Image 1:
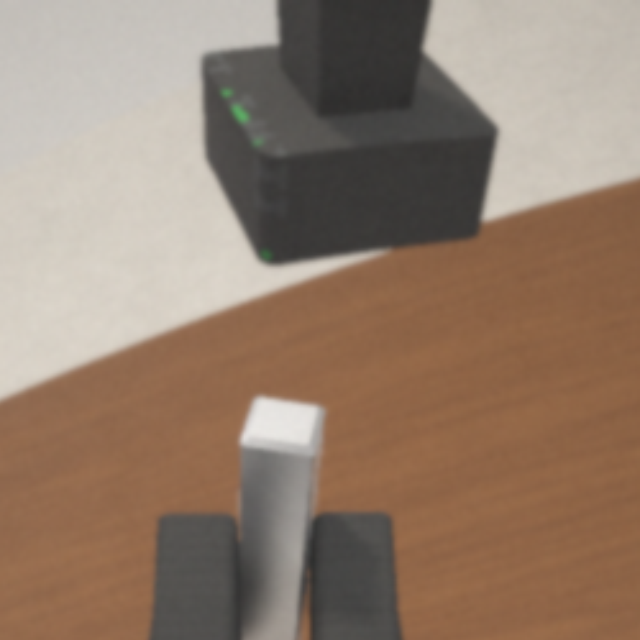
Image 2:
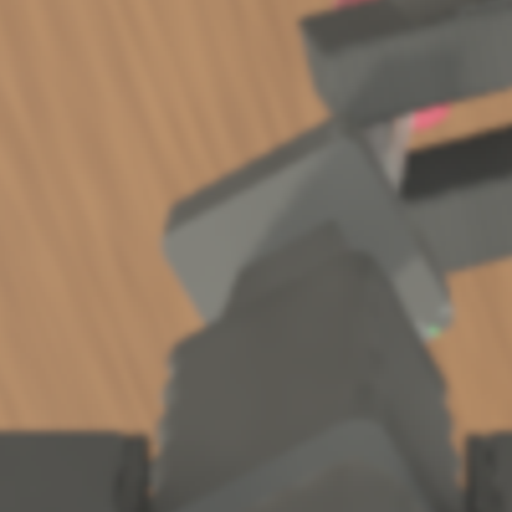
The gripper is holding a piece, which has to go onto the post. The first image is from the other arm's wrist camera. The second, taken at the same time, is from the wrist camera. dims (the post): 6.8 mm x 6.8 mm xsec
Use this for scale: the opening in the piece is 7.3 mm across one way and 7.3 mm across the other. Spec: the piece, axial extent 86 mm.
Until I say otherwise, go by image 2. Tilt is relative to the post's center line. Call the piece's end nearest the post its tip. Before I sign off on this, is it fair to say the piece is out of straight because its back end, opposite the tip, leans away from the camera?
No

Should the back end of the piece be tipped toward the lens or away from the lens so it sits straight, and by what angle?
Away from the lens, 2°

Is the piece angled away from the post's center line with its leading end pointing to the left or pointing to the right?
left

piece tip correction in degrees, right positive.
5

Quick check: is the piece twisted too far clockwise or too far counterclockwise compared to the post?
counterclockwise

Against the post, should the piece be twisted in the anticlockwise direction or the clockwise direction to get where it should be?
clockwise

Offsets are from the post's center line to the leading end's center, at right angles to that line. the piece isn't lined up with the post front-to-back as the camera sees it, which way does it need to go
back, away from the camera

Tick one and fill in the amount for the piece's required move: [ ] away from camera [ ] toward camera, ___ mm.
Away from camera, 2 mm
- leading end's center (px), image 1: [336, 191]
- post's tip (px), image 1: [284, 420]
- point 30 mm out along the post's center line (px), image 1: [300, 115]
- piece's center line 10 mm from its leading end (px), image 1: [344, 77]
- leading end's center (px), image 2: [307, 248]
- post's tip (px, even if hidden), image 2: [348, 206]
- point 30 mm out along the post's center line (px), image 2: [320, 308]
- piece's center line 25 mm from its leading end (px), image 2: [307, 347]
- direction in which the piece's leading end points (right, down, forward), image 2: [0.00, -0.20, 0.98]
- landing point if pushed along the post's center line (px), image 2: [331, 174]
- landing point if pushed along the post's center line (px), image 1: [317, 415]
